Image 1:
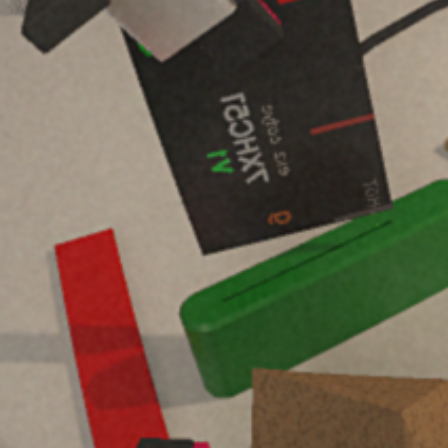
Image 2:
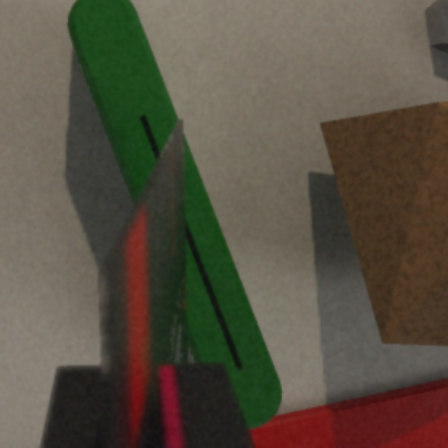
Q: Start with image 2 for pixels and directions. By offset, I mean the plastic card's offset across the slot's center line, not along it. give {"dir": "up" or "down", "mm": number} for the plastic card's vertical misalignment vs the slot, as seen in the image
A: {"dir": "down", "mm": 2.1}
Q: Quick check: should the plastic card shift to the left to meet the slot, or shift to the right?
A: It should shift to the right.
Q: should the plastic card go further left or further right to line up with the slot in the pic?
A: further right
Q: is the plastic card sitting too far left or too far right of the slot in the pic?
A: too far left
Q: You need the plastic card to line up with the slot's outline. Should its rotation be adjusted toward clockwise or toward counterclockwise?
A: It should be adjusted toward counterclockwise.
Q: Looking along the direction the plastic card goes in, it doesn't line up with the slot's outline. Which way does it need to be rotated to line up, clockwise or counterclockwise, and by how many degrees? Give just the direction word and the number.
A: counterclockwise 20
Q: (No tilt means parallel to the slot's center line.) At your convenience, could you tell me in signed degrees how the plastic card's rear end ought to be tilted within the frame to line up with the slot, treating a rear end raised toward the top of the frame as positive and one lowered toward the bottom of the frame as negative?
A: +6°
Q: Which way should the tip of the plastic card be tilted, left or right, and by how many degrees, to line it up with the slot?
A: Left, 10 degrees
